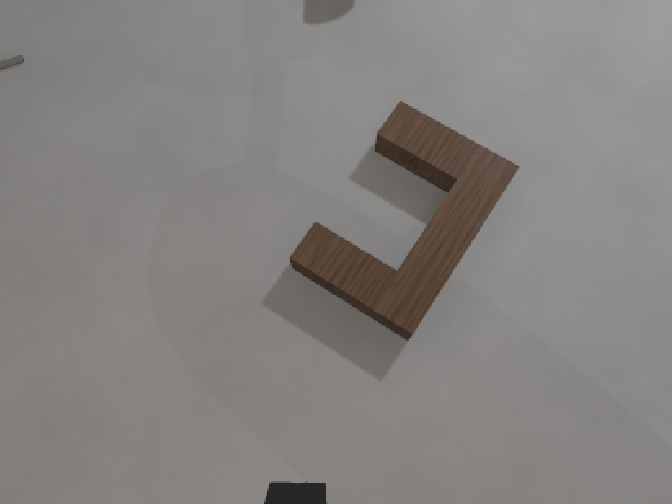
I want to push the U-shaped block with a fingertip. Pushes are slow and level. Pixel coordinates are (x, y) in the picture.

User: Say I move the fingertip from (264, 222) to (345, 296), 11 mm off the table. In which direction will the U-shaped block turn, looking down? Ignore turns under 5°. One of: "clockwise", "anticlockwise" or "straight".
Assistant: anticlockwise
